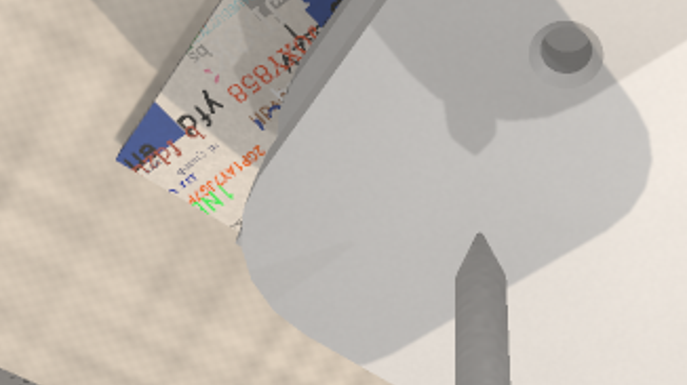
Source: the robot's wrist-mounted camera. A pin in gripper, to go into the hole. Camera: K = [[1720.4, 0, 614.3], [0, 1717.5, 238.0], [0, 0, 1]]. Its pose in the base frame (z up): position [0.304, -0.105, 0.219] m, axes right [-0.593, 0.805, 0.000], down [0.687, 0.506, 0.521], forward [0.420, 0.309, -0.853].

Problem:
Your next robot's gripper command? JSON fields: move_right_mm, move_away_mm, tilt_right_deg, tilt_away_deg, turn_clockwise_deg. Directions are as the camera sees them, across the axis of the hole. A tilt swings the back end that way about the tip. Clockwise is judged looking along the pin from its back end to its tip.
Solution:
{"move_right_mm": 7.9, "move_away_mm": -19.1, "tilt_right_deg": -5, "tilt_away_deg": -5, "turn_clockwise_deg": 0}
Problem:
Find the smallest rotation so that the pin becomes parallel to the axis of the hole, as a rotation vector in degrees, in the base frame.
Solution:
[7, -2, 0]
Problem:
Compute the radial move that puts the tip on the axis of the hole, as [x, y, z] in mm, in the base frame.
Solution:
[-20.5, -2.6, 0.0]
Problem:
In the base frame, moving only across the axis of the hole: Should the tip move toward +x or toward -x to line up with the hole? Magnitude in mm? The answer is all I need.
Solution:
20.5 mm -x
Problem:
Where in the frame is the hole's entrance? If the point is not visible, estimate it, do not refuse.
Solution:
(566, 55)
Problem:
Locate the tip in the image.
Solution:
(479, 235)
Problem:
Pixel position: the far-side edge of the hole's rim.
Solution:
(563, 78)
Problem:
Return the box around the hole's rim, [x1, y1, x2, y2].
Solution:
[539, 31, 592, 78]
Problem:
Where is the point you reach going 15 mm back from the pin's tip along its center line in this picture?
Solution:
(481, 316)
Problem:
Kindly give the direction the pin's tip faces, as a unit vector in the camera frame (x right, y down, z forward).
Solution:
[-0.08, -0.59, 0.80]
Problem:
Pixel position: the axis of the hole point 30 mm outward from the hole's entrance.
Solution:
(558, 182)
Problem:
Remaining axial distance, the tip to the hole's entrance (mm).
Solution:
10.6 mm
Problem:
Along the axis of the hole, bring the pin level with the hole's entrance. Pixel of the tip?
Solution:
(485, 190)
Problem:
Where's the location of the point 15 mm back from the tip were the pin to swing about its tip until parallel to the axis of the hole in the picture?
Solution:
(470, 307)
